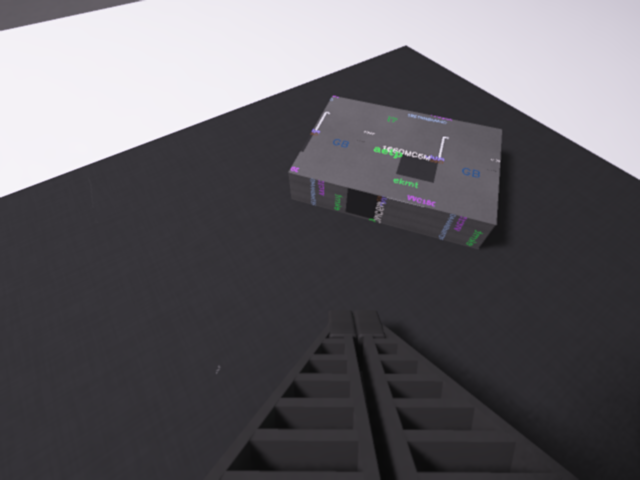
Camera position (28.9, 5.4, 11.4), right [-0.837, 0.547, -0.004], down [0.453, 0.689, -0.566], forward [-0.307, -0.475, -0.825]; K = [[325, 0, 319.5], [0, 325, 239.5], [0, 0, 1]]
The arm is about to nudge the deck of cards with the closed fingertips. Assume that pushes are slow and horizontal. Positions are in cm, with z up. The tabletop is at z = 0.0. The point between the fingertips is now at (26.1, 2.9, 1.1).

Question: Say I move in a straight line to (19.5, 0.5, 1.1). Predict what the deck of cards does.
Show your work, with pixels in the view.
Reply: The push goes from (352, 326) to (443, 196).
In the view, it goes mostly up.
The center of mass is at (397, 164). Projected to the push's height, it's at (398, 159).
The push's line passes right of the center of mass.
Pushing up, right of the center of mass, turns it counterclockwise.
Answer: It slides, and turns counterclockwise by about 20° (seen from above).

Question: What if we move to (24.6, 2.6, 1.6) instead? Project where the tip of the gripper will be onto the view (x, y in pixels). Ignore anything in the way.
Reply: (384, 288)

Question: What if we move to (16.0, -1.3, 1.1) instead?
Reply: (468, 143)

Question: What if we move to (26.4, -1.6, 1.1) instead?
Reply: (276, 235)

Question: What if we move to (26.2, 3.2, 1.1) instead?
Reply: (352, 336)
